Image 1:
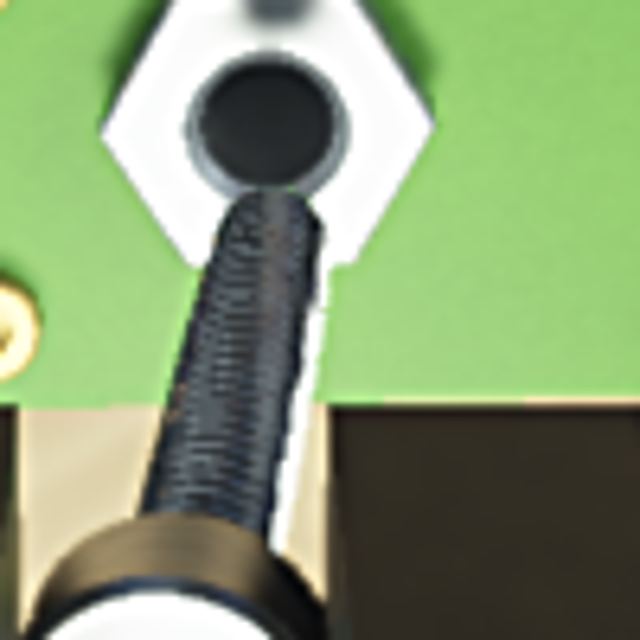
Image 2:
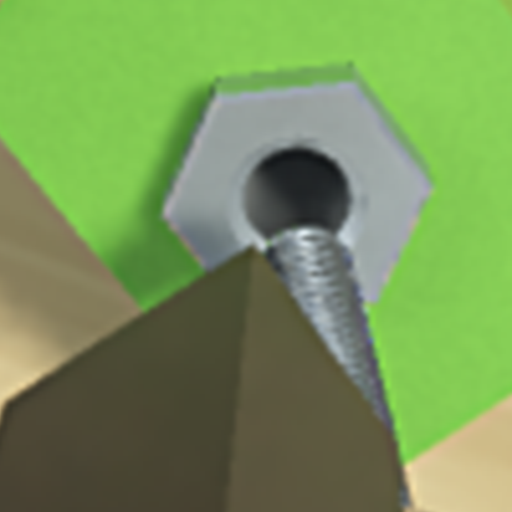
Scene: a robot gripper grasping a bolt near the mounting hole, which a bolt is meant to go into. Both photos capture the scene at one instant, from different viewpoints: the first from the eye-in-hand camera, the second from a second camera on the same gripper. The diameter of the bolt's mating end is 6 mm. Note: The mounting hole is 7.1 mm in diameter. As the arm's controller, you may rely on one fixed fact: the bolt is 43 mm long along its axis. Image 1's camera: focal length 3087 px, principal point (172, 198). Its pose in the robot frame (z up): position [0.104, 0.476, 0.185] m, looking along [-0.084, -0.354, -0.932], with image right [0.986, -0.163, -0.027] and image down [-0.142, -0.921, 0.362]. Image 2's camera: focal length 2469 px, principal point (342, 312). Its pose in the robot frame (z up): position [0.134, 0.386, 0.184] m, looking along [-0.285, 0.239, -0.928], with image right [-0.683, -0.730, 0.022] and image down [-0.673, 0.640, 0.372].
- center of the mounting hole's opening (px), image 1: (267, 131)
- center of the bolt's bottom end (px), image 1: (272, 240)
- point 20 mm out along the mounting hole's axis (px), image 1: (267, 281)
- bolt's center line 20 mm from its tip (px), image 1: (230, 430)
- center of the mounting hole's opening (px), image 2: (297, 204)
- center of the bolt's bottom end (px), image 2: (305, 270)
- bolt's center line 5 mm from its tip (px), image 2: (312, 306)
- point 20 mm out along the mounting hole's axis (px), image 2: (299, 321)
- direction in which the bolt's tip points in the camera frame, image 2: [-0.10, -0.43, 0.90]
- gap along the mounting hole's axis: 13.4 mm
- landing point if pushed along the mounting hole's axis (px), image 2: (303, 195)
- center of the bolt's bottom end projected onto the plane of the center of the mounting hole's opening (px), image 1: (271, 143)
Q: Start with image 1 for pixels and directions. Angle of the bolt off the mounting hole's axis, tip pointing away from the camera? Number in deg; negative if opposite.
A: -1
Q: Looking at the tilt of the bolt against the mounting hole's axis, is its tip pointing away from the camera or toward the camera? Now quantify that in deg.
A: toward, 1°
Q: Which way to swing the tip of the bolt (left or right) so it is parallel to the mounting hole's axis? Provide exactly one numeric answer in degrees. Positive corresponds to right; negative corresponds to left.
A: -5
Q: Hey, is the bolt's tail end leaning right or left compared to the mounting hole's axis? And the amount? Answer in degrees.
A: left, 5°
